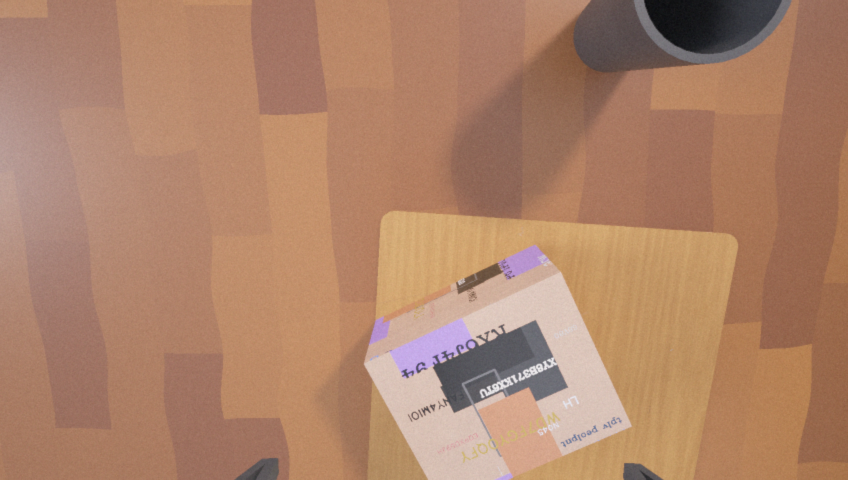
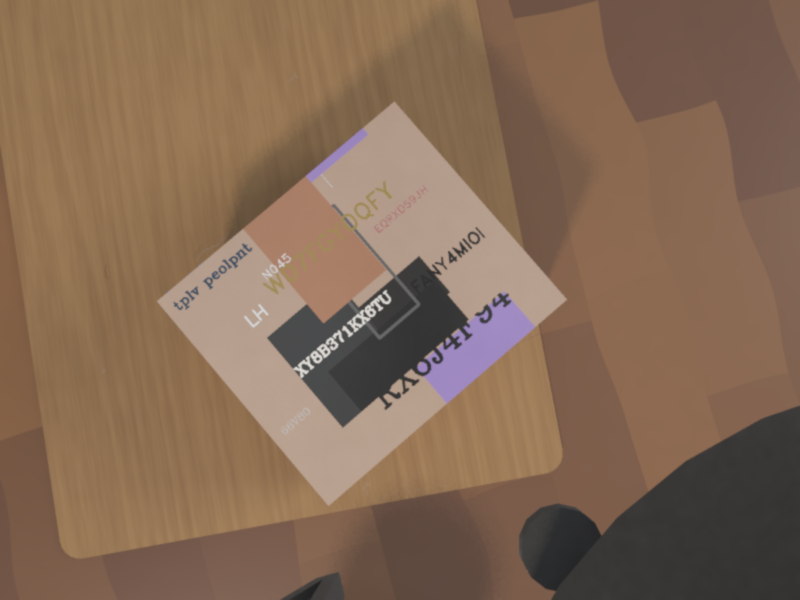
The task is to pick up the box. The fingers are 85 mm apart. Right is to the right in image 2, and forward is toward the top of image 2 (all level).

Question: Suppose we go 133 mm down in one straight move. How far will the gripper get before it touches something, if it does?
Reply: All the way
